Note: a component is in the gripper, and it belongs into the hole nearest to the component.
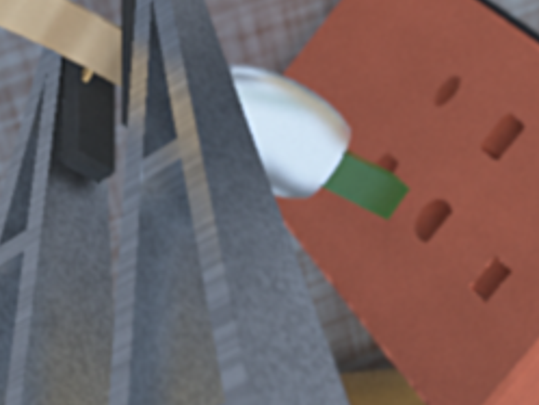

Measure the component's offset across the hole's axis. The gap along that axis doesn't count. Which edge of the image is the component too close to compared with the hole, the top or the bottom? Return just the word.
top
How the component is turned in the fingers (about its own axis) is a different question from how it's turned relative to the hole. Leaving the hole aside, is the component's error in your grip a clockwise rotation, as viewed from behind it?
No
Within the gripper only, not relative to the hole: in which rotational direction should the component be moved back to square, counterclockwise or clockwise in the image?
Clockwise
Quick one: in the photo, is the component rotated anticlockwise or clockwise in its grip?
It's rotated anticlockwise in its grip.
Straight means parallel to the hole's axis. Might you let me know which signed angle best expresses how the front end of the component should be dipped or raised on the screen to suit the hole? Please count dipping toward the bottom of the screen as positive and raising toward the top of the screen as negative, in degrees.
+4.1°
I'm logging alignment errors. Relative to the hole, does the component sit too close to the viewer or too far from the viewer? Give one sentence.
It sits too far from the viewer.
